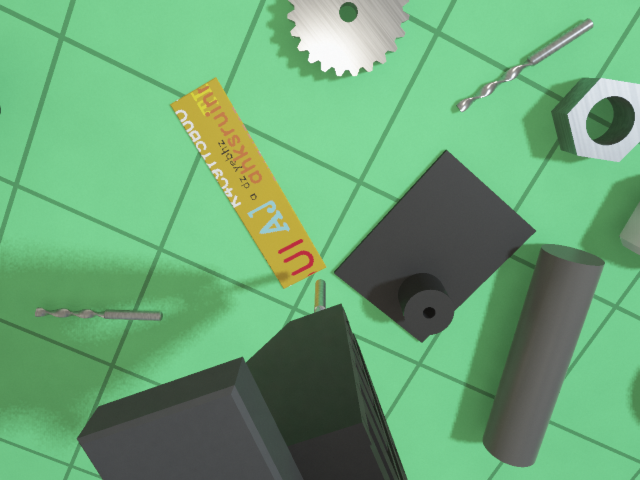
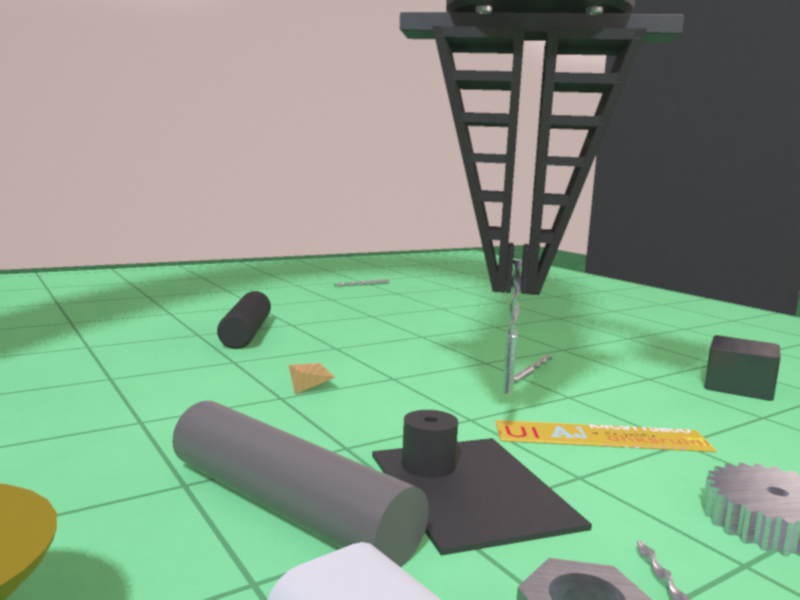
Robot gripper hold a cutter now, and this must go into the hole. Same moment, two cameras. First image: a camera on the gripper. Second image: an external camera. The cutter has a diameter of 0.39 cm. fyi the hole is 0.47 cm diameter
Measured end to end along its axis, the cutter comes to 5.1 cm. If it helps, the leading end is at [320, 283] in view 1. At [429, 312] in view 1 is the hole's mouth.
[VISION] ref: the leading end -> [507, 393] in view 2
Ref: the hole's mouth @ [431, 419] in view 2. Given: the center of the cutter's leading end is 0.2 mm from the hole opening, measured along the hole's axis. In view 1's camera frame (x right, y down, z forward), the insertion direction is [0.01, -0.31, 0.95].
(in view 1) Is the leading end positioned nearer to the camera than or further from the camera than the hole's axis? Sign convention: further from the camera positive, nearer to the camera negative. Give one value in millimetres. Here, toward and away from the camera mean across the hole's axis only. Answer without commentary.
-20.5
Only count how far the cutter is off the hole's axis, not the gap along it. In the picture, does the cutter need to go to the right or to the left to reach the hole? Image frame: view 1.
It needs to go to the right.
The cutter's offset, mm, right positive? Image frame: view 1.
-36.2 mm
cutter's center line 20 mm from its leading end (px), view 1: [320, 307]
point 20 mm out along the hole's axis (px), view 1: [440, 339]
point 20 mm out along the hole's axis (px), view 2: [434, 362]
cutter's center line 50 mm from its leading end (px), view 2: [517, 262]
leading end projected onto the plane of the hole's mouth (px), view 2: [507, 393]
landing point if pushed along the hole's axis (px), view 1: [320, 283]
